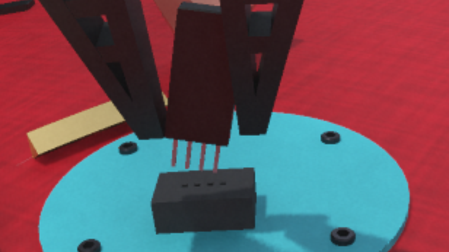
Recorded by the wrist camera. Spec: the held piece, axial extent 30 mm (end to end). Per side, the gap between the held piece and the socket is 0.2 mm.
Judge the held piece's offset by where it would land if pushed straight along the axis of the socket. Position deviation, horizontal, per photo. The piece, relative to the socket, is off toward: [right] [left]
Left
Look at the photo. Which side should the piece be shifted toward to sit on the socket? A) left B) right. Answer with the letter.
B
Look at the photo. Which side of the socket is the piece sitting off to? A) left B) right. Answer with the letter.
A
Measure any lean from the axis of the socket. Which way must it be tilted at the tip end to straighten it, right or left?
right
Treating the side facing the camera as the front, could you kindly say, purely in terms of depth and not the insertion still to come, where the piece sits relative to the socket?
In front of it
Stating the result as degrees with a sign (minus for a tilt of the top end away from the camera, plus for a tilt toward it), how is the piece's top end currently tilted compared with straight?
+3°
